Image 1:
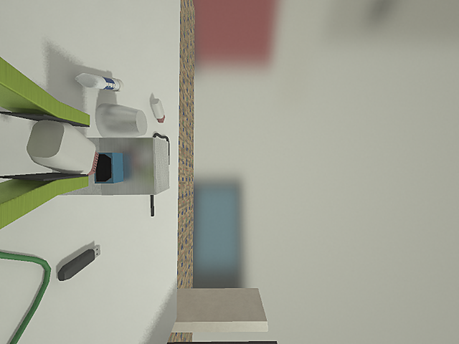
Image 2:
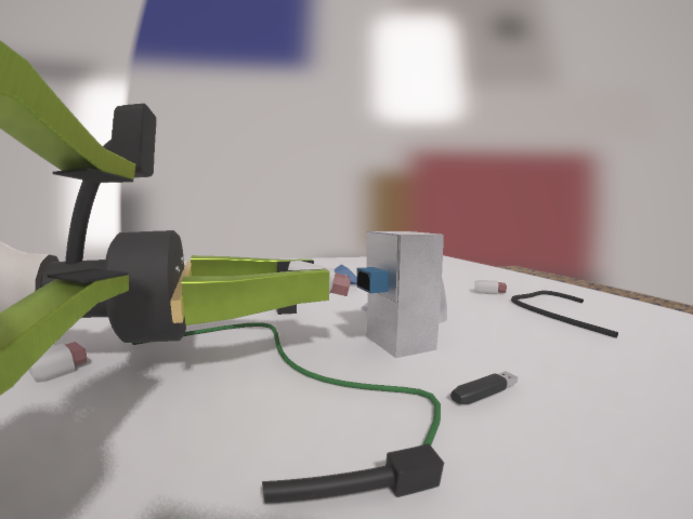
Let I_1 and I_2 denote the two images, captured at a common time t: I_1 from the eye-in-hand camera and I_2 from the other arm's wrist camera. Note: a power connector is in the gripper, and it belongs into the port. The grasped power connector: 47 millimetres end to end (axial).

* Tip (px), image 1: [88, 162]
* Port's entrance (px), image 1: [103, 168]
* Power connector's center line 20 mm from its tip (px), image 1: [73, 154]
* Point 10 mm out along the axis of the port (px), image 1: [94, 168]
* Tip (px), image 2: [347, 285]
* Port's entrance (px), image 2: [363, 280]
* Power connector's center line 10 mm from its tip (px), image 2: [335, 282]
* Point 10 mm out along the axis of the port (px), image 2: [351, 281]
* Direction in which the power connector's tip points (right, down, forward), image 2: [0.97, 0.23, 0.11]
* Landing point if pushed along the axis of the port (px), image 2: [360, 284]
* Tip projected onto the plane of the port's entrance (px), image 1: [97, 162]
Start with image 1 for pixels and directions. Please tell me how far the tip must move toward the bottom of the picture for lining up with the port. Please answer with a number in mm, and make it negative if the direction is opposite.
4.7
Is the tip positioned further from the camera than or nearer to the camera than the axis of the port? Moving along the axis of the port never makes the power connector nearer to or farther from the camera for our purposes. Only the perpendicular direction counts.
Further
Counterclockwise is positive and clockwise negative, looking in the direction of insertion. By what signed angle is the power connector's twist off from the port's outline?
-4°
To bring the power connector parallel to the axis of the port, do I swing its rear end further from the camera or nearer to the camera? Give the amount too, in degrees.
15 deg further
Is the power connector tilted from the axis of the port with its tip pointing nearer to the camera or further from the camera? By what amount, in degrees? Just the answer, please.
15 deg further
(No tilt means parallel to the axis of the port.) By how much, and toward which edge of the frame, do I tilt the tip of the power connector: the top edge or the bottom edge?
16° toward the top edge
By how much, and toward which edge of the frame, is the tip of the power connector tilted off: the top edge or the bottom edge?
16° toward the bottom edge
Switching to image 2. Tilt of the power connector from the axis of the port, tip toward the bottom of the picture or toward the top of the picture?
Down
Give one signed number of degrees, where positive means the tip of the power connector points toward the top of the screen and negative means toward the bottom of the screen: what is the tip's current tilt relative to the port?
-17
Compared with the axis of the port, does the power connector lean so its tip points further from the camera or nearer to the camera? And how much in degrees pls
14 deg nearer
